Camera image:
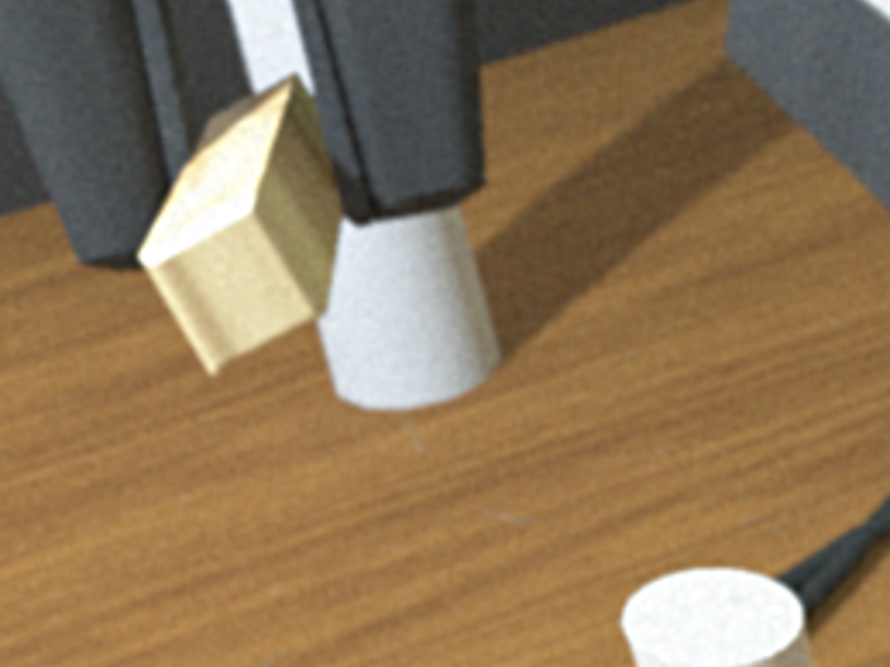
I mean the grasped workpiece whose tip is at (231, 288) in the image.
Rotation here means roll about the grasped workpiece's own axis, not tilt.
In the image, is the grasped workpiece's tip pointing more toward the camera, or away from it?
Toward
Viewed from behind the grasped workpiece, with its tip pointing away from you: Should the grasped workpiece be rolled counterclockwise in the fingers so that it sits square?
Yes
